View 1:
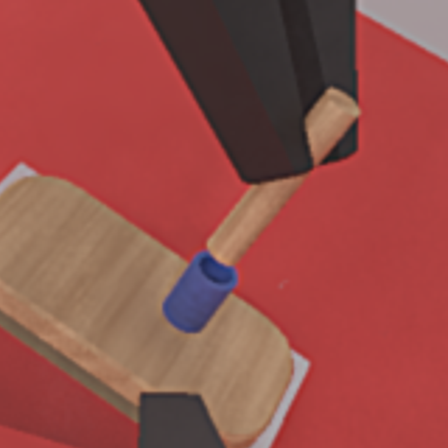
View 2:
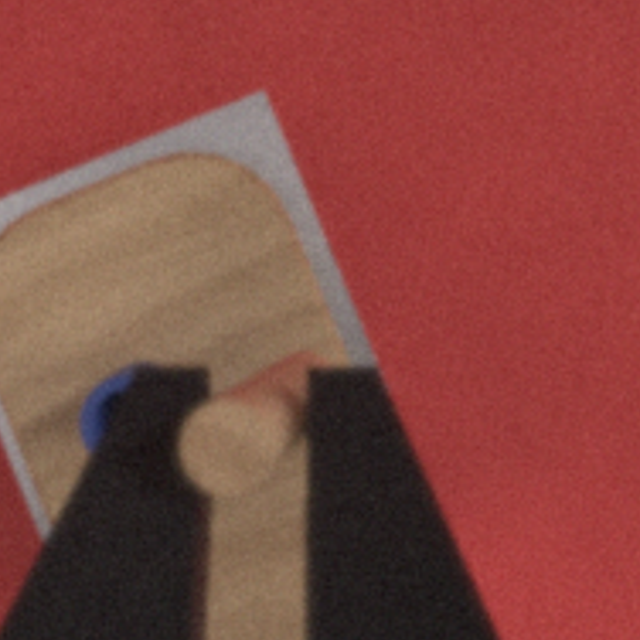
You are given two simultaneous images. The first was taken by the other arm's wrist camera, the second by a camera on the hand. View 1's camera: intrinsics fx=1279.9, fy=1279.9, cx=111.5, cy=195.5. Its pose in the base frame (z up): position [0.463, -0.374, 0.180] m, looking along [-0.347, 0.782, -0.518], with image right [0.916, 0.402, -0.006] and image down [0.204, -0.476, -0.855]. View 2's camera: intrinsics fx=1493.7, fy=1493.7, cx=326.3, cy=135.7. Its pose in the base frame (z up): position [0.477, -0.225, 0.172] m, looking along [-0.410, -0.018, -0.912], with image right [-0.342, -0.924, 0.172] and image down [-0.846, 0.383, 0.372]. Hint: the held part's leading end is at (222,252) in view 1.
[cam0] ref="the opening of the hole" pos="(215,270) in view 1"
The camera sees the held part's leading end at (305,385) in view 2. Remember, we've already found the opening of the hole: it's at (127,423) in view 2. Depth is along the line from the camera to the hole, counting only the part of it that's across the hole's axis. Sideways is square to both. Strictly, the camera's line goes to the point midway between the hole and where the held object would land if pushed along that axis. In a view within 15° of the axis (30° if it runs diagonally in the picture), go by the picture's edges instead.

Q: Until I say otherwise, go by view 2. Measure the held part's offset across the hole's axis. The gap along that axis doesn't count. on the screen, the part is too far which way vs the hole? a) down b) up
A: b

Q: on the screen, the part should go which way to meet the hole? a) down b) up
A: a

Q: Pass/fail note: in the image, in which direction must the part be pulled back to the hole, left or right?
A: Left

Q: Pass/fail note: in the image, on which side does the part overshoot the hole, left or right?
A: Right

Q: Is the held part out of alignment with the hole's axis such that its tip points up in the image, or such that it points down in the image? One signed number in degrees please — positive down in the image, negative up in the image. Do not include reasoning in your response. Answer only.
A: 0

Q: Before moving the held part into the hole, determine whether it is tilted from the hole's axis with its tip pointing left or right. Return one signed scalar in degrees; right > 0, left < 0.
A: 8

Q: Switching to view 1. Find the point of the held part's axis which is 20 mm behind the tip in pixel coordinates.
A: (297,159)

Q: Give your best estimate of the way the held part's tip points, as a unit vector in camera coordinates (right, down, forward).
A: [-0.50, 0.70, 0.52]

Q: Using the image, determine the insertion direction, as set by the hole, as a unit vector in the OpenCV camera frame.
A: [-0.41, 0.67, 0.62]

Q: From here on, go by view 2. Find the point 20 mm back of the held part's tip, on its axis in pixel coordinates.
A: (260,420)

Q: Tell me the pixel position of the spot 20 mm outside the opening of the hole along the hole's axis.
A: (93,460)

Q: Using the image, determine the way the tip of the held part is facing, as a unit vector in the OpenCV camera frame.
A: [0.14, 0.05, 0.99]

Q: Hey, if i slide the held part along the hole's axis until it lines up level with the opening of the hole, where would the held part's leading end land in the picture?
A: (307,363)

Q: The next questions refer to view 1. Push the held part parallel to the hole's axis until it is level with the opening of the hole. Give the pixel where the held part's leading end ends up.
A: (173,321)

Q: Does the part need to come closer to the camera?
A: No.

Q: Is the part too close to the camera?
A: Yes.

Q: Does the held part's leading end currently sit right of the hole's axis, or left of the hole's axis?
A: left

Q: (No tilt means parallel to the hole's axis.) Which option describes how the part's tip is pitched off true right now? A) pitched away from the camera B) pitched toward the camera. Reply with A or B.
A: B
